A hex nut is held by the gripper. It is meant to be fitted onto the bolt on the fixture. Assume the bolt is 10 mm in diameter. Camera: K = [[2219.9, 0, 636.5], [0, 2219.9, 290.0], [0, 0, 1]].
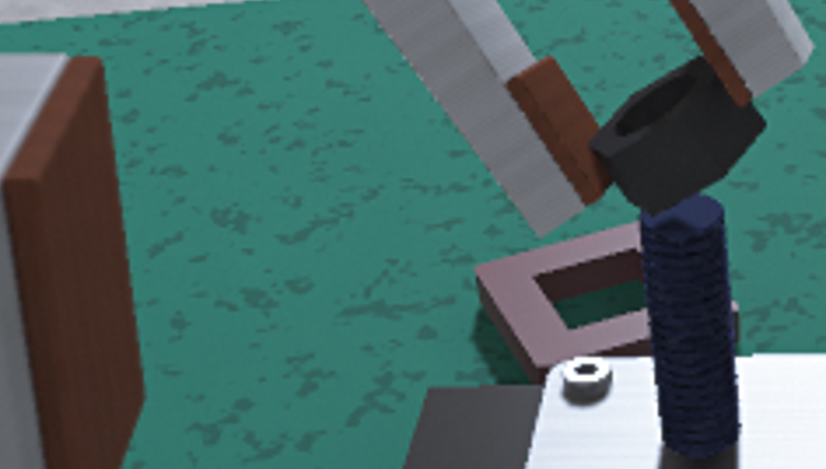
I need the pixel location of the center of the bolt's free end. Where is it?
(681,212)
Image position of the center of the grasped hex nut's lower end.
(698,165)
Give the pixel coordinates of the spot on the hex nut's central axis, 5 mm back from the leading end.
(672,130)
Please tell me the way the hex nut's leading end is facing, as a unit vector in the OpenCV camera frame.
[0.57, 0.75, 0.33]
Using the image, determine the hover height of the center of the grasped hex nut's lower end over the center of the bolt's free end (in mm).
7
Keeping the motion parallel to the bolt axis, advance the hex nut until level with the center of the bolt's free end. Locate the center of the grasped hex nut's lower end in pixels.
(703,219)
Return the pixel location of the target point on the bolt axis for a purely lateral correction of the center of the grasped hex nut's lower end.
(676,158)
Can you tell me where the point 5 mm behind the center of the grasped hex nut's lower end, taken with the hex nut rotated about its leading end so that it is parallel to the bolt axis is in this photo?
(695,125)
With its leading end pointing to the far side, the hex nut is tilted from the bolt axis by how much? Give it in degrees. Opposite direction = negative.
-9
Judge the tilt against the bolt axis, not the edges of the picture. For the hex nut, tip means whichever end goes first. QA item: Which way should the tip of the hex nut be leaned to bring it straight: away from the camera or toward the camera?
The tip should be leaned 9° away from the camera.
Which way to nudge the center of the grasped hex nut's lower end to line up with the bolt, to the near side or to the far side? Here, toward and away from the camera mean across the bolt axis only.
Far side
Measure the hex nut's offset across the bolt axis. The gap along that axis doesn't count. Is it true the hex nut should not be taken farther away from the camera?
No
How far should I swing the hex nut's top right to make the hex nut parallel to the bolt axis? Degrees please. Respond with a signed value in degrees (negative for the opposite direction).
29
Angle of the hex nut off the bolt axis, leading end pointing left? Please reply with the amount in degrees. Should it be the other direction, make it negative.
-29
